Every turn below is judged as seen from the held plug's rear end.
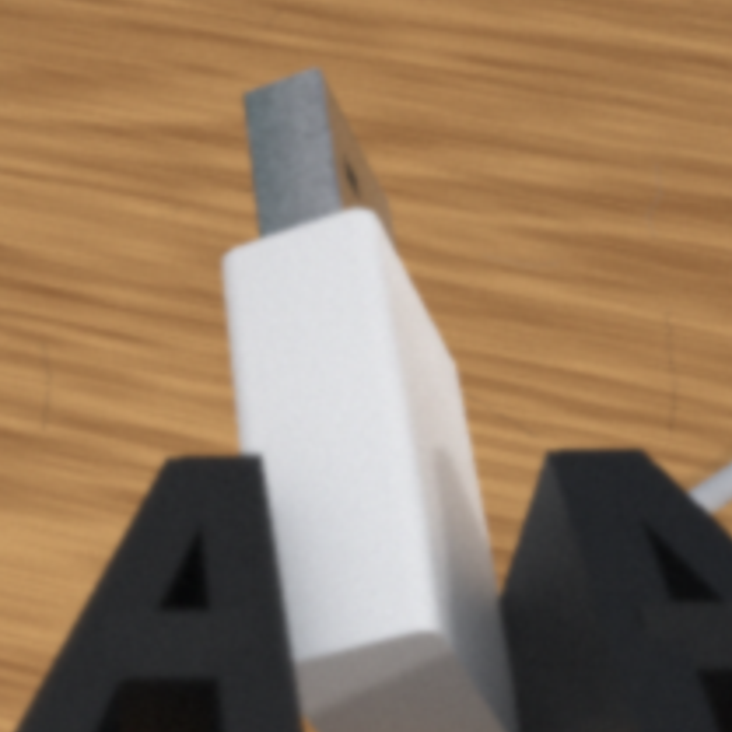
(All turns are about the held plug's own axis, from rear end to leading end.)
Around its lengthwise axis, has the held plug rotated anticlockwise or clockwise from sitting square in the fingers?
Anticlockwise
